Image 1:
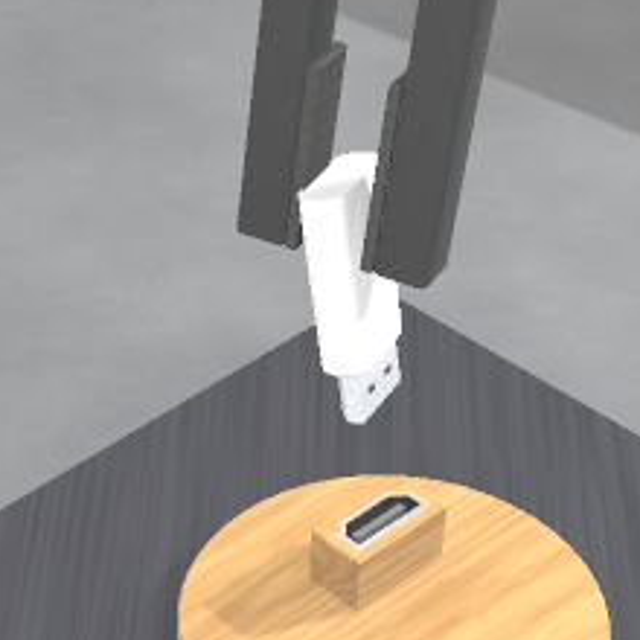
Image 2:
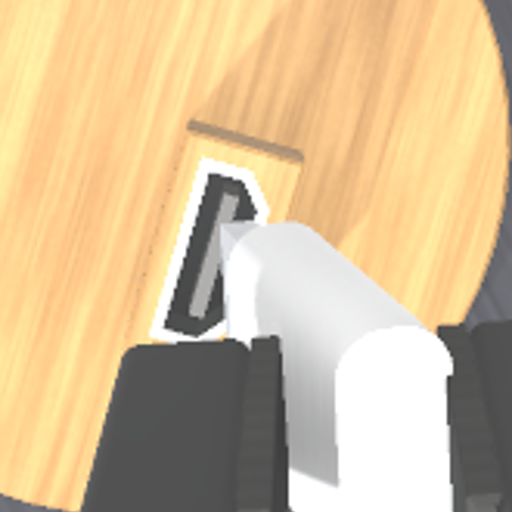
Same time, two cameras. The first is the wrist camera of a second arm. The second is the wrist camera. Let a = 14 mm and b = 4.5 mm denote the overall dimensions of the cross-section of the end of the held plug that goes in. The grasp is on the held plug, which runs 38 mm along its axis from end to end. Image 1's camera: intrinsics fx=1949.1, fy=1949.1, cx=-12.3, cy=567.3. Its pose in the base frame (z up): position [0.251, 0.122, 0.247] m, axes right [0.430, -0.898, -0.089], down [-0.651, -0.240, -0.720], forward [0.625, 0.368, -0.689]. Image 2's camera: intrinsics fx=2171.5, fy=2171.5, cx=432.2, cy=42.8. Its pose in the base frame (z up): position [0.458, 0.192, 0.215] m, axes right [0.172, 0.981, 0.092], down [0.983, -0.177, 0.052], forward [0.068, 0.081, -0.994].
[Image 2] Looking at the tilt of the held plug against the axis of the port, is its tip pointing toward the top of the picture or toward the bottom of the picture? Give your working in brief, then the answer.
Tip at [252, 307]
30 mm back along its center line: [360, 425]
If it were straight, that would be at [256, 388]
The difference has a component of 42.0 px toward the bottom of the picture
At about 15.34 px/mm, that's 42.0 / 15.34 = 2.7 mm
Its rear end leans asin(2.7 / 30) = 5° that way, so its tip points toward the top of the picture
Answer: up
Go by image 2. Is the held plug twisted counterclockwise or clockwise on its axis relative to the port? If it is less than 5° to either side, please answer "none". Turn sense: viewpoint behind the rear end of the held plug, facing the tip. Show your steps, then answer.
Across its tip, its midline runs from [224, 311] to [280, 304]
Matched to the port, that would run from [225, 301] to [279, 313]
So it's rolled about 20° counterclockwise
Answer: counterclockwise
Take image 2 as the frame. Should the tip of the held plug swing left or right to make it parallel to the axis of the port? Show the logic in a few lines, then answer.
Tip at [252, 307]
30 mm back along its center line: [360, 425]
If it were straight, that would be at [256, 388]
The difference has a component of 104.0 px right
At about 15.52 px/mm, that's 104.0 / 15.52 = 6.7 mm
Its rear end leans asin(6.7 / 30) = 13° that way, so its tip points left
Answer: right
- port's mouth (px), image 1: [379, 517]
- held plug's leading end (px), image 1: [369, 401]
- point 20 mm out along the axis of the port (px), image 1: [385, 424]
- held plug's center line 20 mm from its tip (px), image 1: [354, 287]
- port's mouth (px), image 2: [213, 257]
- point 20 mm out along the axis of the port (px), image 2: [211, 295]
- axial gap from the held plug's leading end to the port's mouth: 23.0 mm
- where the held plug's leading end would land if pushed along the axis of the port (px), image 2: [249, 262]
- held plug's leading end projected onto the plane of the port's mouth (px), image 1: [363, 509]
